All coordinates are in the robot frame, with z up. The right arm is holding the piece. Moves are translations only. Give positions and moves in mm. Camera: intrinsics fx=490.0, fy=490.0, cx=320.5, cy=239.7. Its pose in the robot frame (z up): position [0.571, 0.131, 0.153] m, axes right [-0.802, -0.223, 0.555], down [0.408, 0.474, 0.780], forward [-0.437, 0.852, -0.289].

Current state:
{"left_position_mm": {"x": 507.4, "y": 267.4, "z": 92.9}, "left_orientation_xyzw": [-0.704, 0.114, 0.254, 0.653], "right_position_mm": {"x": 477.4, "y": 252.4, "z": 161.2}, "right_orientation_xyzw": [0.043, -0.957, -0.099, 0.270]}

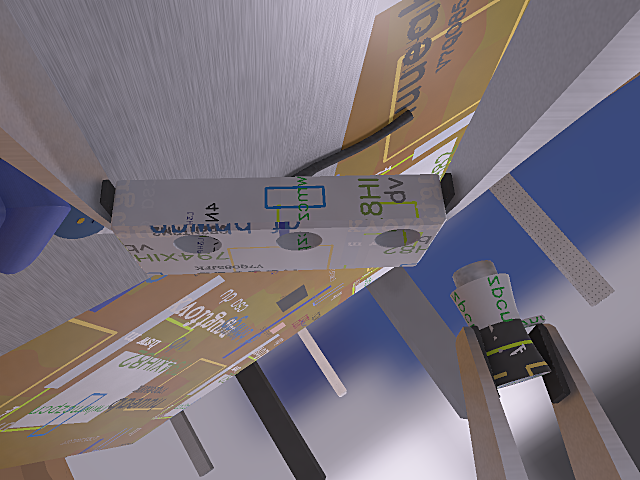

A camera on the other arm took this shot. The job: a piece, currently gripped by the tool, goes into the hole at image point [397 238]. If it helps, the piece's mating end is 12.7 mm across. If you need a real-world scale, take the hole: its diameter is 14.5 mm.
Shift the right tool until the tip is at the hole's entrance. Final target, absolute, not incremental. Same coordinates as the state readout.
{"x": 489.0, "y": 257.1, "z": 140.4}

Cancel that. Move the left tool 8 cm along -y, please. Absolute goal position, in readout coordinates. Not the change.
{"x": 507.4, "y": 187.4, "z": 92.9}
